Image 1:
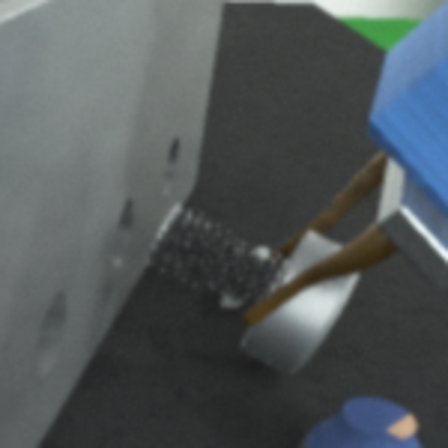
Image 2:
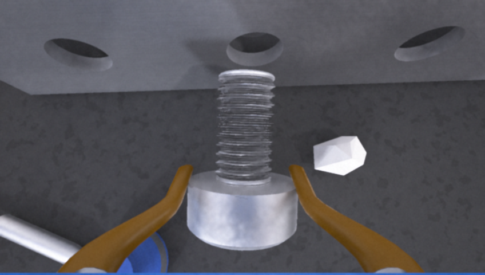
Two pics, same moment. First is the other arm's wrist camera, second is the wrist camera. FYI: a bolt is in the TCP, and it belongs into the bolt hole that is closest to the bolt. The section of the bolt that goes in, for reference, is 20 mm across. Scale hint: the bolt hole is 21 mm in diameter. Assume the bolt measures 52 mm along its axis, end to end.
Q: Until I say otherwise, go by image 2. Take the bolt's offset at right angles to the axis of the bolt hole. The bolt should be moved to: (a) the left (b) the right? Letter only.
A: b
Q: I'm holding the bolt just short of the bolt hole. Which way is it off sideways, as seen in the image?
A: Left.
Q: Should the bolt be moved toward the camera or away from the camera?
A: away from the camera
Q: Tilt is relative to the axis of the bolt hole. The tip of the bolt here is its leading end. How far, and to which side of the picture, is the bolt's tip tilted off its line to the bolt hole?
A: 5° to the right
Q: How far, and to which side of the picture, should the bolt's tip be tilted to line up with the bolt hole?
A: 5° to the left
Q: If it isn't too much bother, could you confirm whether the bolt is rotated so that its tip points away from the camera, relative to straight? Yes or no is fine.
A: No
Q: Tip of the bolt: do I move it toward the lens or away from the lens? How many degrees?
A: Away from the lens, 16°
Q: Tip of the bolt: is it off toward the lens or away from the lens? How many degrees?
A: Toward the lens, 16°
